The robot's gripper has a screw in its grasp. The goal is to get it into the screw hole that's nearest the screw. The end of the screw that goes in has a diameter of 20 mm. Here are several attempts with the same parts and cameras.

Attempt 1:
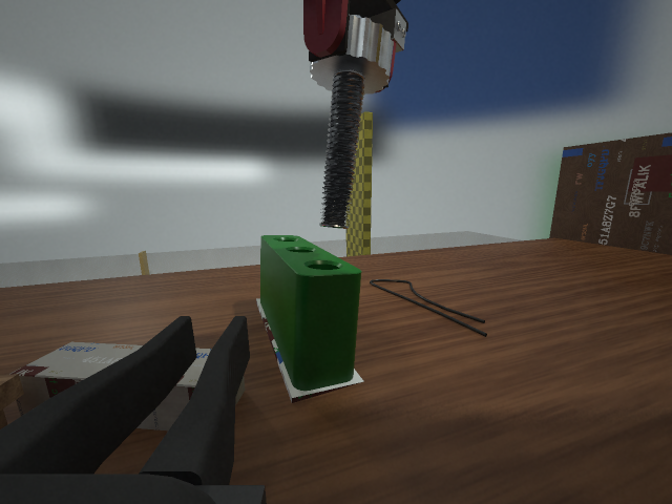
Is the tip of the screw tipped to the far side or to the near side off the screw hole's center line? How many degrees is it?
4 degrees to the near side

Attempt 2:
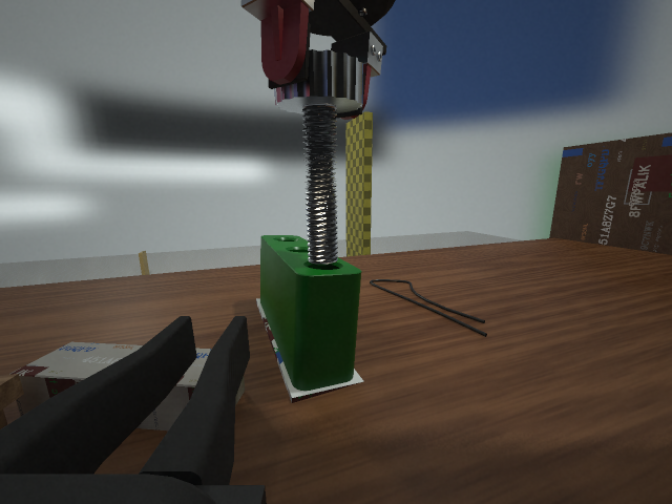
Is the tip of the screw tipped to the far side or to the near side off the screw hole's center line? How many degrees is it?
6 degrees to the far side
